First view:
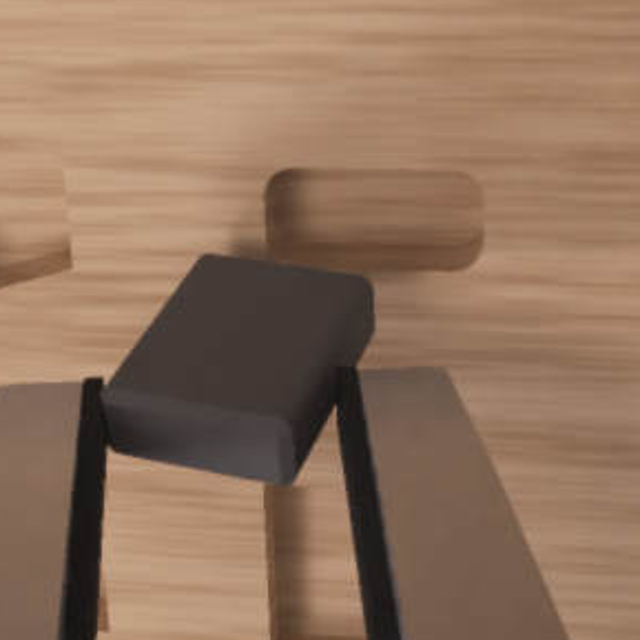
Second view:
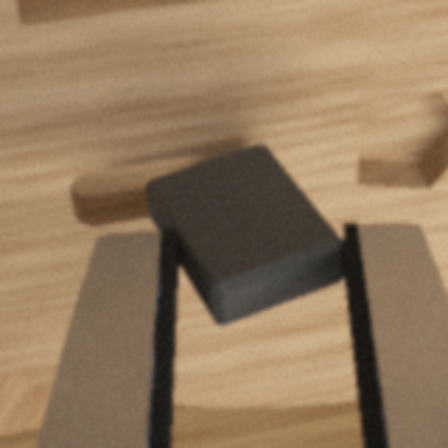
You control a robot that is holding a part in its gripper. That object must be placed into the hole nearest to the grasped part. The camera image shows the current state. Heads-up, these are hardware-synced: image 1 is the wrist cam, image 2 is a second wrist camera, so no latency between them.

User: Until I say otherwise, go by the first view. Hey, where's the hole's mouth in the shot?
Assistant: [373, 220]
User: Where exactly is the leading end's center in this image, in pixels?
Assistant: [288, 290]
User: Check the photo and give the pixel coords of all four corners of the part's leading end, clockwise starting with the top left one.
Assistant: [210, 256], [366, 278], [368, 325], [214, 301]
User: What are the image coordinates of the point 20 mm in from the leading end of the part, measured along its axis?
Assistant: [203, 425]
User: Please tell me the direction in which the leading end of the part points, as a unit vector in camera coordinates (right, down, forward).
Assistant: [0.37, -0.51, 0.78]
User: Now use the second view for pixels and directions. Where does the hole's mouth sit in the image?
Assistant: [148, 190]
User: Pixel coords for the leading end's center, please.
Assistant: [206, 178]
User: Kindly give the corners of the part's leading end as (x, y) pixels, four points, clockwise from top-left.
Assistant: [148, 180], [258, 145], [261, 176], [154, 211]
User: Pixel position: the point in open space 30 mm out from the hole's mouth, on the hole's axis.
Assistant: [185, 377]
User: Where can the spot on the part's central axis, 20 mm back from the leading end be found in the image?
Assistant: [274, 274]
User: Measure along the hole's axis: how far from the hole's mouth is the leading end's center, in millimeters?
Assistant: 4.5 mm
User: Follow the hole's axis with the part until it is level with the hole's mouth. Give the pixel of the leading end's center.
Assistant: [200, 153]
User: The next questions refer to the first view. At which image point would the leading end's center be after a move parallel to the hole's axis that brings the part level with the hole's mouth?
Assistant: [294, 268]
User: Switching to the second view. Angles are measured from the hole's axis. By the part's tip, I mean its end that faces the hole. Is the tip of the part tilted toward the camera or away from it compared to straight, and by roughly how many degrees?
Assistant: Away from the camera, 6°
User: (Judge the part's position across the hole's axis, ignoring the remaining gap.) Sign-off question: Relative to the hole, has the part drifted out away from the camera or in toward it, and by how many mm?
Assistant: In toward the camera, 4.4 mm
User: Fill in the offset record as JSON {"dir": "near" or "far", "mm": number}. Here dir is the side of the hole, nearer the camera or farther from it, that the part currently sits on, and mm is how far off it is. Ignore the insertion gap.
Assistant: {"dir": "near", "mm": 4.4}
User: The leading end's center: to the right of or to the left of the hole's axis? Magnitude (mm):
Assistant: right, 7.5 mm
